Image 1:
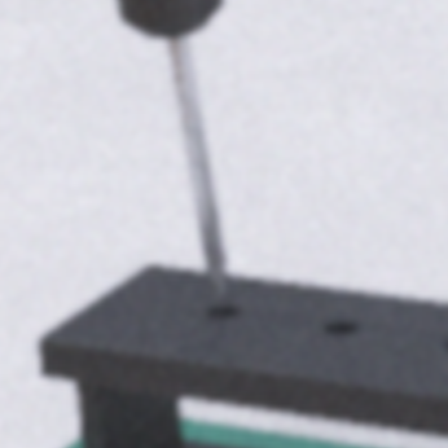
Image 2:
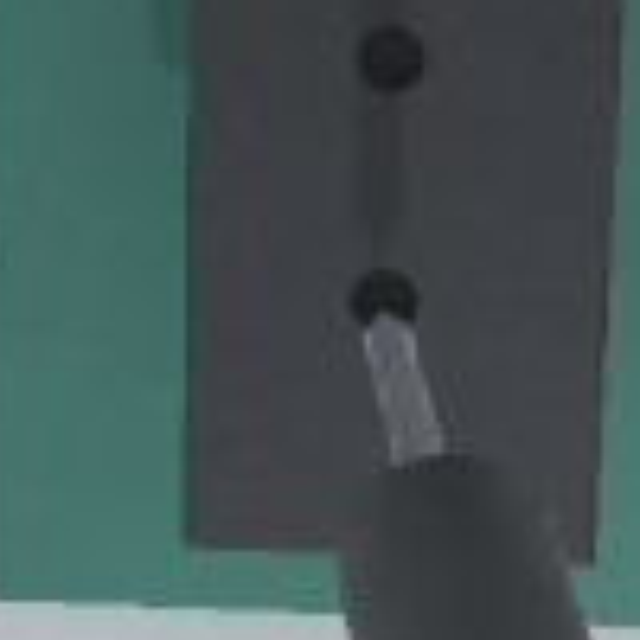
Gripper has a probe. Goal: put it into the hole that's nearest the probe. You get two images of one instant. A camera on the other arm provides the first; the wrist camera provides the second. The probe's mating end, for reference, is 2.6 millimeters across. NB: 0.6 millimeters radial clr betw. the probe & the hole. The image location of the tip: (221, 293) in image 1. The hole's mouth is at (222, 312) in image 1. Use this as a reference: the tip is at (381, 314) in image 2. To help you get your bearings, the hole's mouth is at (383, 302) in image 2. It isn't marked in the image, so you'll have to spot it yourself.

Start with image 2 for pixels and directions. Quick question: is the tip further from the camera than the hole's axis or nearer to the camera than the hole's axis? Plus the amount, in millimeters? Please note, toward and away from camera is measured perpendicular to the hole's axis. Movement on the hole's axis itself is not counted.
0.0 mm
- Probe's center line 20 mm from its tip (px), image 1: (192, 124)
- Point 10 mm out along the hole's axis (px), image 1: (216, 225)
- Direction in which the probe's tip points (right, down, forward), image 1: [0.14, 0.86, 0.49]
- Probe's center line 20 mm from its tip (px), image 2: (418, 453)
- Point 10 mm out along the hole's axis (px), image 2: (376, 362)
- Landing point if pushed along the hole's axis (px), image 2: (383, 301)
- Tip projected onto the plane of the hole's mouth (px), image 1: (222, 312)
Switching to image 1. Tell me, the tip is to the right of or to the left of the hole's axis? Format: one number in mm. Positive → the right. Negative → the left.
0.0
